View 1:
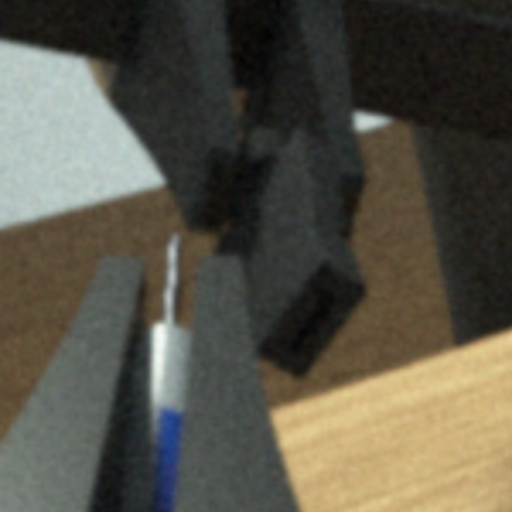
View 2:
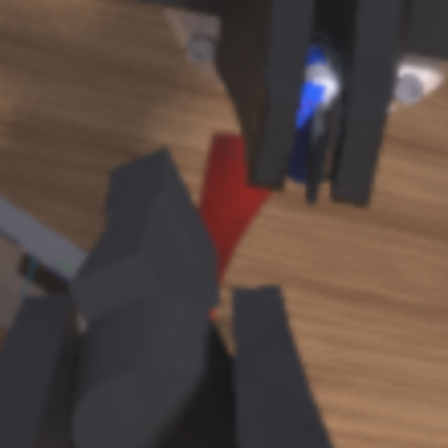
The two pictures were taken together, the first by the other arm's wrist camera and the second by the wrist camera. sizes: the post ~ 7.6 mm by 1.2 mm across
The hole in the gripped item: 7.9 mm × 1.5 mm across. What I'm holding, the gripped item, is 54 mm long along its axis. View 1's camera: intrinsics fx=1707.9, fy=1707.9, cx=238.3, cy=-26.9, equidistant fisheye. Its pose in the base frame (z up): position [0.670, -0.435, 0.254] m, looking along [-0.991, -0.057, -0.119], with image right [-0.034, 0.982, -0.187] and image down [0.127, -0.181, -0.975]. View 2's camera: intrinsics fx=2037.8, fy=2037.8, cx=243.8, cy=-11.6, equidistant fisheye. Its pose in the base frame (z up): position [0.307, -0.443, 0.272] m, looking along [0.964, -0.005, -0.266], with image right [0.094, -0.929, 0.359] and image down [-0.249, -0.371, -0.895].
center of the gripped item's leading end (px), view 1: (311, 323)
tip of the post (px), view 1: (176, 268)
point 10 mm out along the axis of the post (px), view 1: (179, 226)
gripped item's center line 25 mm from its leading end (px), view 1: (288, 245)
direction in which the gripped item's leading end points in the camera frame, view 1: [0.07, 0.18, -0.98]
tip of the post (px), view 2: (317, 168)
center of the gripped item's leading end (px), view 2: (164, 212)
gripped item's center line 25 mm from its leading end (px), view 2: (159, 301)
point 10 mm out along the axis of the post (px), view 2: (318, 186)
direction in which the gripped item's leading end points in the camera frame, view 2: [-0.02, -0.21, 0.98]
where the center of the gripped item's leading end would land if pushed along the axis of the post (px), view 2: (165, 210)
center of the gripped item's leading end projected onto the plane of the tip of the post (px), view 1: (312, 328)
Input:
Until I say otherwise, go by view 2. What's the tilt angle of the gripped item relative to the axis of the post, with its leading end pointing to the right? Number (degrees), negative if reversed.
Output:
-3
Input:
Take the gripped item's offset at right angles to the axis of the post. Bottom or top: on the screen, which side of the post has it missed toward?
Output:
bottom
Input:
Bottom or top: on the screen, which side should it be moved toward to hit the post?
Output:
top
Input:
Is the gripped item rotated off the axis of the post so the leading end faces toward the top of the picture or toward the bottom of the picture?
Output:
up
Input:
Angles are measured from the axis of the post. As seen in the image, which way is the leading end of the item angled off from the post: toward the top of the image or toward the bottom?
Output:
top
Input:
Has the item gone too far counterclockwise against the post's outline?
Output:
Yes
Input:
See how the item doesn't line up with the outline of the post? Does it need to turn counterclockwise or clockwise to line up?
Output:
clockwise
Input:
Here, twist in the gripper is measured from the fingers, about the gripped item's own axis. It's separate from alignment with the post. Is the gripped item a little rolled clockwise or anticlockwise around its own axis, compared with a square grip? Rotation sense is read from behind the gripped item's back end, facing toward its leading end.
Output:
anticlockwise
